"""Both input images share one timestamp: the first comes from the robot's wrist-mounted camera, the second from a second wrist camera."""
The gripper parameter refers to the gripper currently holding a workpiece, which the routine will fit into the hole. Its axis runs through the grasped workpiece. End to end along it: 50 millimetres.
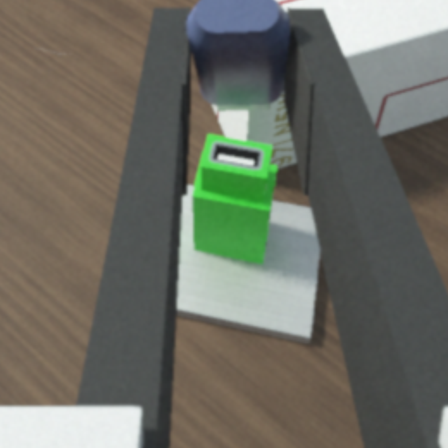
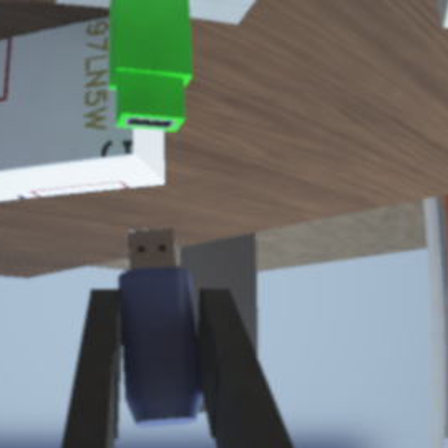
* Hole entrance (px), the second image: [149, 122]

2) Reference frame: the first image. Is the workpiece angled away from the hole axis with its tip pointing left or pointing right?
Right
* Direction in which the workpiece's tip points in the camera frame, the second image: [-0.06, -0.90, 0.42]

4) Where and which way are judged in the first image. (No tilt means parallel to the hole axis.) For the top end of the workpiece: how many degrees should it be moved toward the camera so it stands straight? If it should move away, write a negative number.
-18.3°

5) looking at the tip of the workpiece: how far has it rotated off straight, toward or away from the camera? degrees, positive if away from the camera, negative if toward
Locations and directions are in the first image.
+18.3°

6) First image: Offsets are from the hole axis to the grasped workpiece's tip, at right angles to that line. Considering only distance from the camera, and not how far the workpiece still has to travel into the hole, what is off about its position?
It is too close to the camera
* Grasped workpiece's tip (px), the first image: [243, 101]
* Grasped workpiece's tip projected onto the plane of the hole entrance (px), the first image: [238, 176]
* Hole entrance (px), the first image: [236, 155]
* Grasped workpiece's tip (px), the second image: [150, 233]

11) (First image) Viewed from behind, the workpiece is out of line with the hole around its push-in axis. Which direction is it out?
Counterclockwise
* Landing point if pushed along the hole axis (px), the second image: [149, 113]
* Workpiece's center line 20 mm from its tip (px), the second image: [156, 304]
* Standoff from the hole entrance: 33.6 mm
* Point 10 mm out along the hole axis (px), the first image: [237, 134]
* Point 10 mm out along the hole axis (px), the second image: [150, 155]

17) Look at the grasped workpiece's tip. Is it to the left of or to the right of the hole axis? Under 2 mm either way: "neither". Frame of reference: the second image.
neither

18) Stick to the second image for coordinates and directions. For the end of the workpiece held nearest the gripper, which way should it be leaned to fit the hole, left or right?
left
